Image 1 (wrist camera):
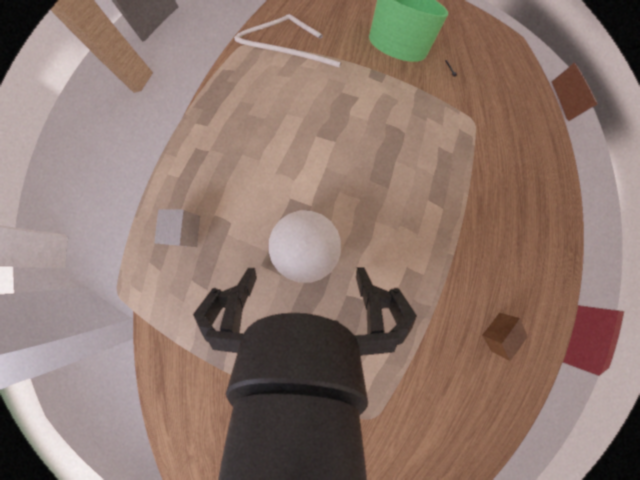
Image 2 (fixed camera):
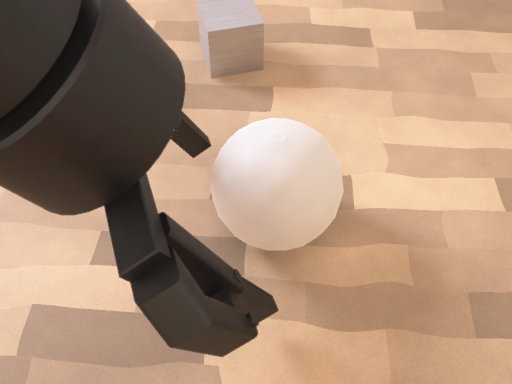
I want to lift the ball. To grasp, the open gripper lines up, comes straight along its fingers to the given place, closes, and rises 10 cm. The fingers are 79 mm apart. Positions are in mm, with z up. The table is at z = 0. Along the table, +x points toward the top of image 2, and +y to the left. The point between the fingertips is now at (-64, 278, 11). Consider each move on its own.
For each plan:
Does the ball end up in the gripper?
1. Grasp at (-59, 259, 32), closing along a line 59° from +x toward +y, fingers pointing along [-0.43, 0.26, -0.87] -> Yes.
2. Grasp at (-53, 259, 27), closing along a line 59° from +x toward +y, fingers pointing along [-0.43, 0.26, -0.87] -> Yes.
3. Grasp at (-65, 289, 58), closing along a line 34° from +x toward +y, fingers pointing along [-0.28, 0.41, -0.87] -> No.
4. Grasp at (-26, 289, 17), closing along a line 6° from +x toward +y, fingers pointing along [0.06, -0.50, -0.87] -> No.
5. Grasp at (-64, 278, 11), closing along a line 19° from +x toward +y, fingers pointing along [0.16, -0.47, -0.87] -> No.
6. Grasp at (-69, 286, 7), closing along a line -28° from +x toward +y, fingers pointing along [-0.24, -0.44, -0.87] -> No.
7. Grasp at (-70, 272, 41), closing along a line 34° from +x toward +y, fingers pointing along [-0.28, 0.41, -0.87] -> No.
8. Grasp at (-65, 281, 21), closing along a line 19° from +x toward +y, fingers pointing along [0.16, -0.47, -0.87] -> No.
